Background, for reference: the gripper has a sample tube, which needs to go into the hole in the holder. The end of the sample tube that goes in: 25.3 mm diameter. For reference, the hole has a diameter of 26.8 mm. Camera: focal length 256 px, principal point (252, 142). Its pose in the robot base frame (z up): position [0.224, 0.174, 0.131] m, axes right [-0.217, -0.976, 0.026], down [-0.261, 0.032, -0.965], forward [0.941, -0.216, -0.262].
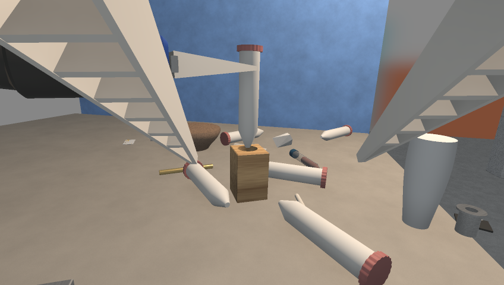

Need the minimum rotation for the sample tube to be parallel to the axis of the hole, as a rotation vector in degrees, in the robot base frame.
[0, 0, 0]

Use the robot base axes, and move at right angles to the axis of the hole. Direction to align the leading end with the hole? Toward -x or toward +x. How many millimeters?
Hard to tell from this view: somewhere between 11 mm -x and 6 mm +x. I'd look again from closer, or from another side.

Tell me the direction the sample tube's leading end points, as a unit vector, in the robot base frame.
[0.00, 0.00, -1.00]

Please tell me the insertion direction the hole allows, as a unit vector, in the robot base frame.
[0.00, 0.00, -1.00]

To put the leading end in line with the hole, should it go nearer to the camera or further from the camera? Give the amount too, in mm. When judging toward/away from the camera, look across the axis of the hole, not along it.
Can't tell exactly from this view: somewhere between 8 mm nearer and 12 mm further. I'd look again from closer, or from another side.

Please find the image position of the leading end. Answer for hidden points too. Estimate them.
(247, 147)

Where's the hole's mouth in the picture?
(247, 148)

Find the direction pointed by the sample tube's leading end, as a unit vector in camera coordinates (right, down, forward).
[-0.03, 0.97, 0.26]

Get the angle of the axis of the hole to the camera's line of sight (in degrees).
73.5

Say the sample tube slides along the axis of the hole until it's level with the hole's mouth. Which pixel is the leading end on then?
(247, 148)

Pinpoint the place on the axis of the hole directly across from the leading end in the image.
(247, 147)
